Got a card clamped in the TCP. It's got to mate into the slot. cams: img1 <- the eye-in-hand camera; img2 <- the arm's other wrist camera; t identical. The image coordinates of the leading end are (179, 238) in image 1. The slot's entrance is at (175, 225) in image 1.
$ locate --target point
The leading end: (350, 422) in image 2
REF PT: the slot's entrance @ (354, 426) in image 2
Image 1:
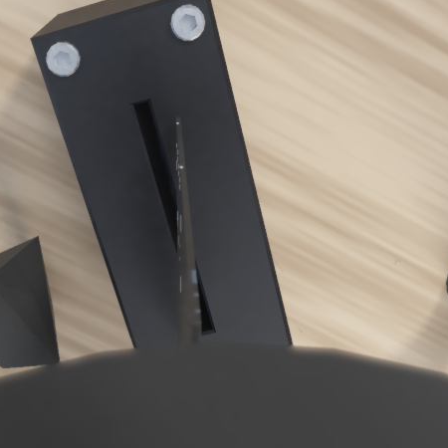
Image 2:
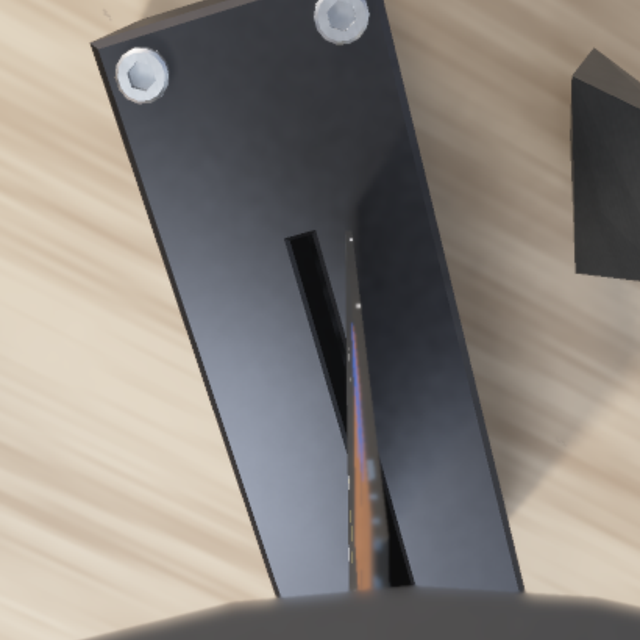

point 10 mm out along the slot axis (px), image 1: (176, 243)
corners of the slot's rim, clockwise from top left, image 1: (133, 106), (148, 102), (213, 330), (200, 333)
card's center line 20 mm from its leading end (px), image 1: (181, 278)
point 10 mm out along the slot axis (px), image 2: (356, 454)
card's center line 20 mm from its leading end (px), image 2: (354, 483)
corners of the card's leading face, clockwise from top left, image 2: (345, 240), (351, 240), (354, 582), (348, 582)
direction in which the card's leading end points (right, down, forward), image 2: [0.02, -0.39, 0.92]
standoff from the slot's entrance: 3.0 mm
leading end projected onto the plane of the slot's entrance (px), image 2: (349, 414)
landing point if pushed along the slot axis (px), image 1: (179, 233)

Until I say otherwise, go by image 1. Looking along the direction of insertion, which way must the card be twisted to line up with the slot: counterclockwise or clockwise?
counterclockwise

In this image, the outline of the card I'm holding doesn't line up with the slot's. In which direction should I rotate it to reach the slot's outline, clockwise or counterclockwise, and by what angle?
Counterclockwise, 14°.

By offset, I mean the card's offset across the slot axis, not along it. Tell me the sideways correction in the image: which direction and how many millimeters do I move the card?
Left, 0.6 mm

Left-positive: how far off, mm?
-0.6 mm

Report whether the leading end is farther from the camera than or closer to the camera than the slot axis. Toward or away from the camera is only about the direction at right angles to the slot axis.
farther

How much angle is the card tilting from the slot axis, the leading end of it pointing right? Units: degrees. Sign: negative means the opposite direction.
0

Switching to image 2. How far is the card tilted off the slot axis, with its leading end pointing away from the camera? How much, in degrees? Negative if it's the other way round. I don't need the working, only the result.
0

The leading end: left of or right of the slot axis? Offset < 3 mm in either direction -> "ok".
ok

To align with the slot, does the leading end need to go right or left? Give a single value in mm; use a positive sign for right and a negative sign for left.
0.6
